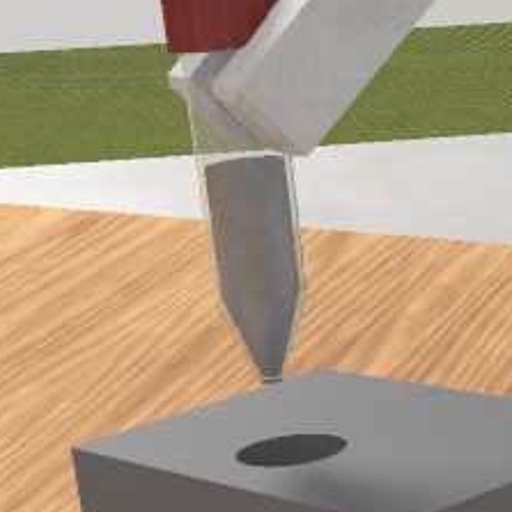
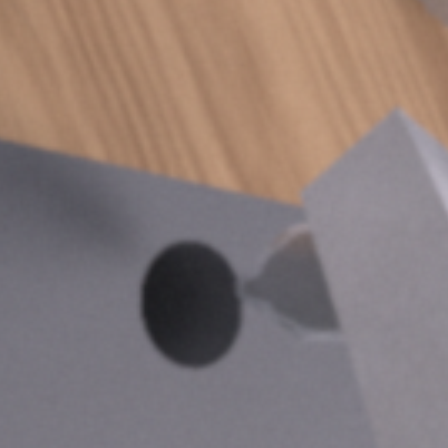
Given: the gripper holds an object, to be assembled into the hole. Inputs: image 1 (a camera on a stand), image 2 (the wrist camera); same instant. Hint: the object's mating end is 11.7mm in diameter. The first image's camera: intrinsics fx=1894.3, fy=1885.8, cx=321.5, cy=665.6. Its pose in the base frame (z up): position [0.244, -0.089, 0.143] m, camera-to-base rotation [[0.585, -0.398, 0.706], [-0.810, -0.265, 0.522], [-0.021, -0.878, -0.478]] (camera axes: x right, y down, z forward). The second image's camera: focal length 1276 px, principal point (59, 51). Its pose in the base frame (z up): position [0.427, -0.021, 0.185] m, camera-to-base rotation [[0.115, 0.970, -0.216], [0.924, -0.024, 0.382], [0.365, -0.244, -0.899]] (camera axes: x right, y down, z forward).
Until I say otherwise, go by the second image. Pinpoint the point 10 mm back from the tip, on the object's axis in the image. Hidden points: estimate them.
(306, 281)
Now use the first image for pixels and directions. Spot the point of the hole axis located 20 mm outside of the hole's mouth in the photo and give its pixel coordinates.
(271, 296)
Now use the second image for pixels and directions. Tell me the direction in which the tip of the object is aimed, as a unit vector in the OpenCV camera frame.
[-0.49, 0.21, 0.84]
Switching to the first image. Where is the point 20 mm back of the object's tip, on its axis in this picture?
(251, 222)
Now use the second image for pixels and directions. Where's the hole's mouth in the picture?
(192, 303)
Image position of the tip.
(246, 287)
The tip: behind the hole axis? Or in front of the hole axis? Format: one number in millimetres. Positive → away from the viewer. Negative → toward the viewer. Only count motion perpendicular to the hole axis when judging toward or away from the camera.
1
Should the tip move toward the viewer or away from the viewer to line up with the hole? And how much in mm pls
1 mm toward
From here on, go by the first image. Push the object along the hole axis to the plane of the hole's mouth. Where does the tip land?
(281, 452)
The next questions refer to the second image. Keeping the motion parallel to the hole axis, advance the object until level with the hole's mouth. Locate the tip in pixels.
(195, 291)
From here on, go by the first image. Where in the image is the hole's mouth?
(291, 449)
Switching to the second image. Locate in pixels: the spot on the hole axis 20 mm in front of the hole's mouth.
(307, 294)
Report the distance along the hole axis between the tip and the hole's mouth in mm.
9 mm
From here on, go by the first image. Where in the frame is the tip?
(272, 381)
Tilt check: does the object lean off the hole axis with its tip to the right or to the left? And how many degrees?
0.1 degrees left
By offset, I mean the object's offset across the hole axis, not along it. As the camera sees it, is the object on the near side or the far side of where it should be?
the near side
